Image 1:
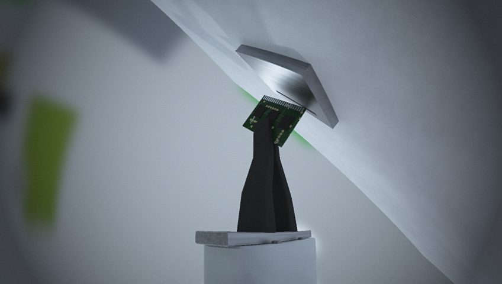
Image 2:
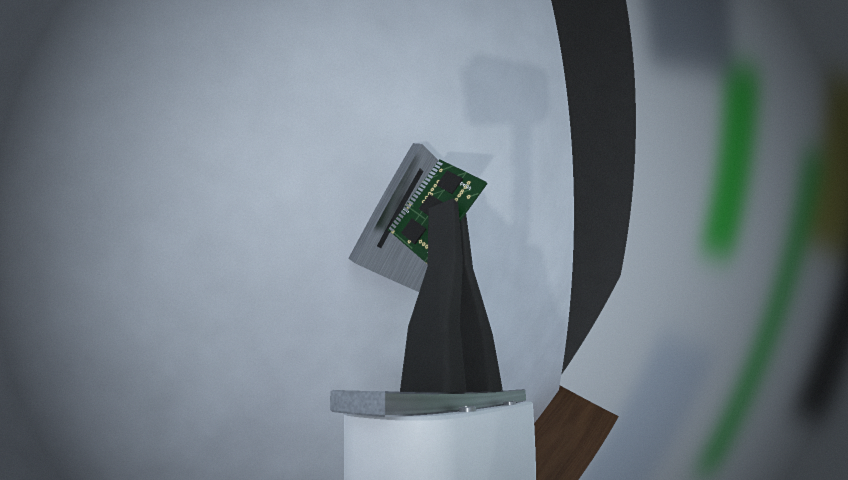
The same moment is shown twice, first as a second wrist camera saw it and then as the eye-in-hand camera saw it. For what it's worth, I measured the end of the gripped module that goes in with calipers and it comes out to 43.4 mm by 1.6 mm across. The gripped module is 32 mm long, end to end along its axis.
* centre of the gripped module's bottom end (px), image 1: (283, 101)
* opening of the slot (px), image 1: (294, 101)
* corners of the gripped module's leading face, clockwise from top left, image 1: (264, 95), (305, 108), (306, 109), (265, 96)
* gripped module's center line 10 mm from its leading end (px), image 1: (276, 111)
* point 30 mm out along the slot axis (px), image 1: (268, 132)
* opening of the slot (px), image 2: (400, 207)
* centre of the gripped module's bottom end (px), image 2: (414, 194)
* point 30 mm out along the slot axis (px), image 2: (442, 222)
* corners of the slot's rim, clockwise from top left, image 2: (419, 167), (423, 171), (381, 248), (376, 246)
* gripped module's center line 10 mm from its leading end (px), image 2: (426, 202)
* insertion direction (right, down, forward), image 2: [-0.66, -0.28, 0.69]
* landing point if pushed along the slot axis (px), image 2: (408, 193)
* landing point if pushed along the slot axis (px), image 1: (287, 97)

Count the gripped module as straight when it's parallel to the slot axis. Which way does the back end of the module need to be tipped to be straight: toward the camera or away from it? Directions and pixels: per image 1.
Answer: The back end needs to be tipped away from the camera.

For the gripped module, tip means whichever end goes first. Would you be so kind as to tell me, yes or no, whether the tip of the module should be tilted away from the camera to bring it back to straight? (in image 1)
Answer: No

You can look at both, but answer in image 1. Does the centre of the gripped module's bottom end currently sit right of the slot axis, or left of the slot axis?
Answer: left

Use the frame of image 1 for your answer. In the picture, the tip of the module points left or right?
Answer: left

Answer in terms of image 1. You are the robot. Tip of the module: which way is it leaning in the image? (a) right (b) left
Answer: b

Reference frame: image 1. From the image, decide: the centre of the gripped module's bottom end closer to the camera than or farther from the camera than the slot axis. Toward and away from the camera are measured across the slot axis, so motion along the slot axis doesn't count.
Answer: farther

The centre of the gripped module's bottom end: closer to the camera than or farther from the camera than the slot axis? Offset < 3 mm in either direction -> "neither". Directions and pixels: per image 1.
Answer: farther

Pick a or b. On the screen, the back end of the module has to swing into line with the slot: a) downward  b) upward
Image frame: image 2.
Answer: b

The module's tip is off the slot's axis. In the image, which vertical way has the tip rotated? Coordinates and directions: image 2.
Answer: Up

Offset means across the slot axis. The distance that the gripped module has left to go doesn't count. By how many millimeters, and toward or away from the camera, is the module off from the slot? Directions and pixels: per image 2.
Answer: 2 mm away from the camera.
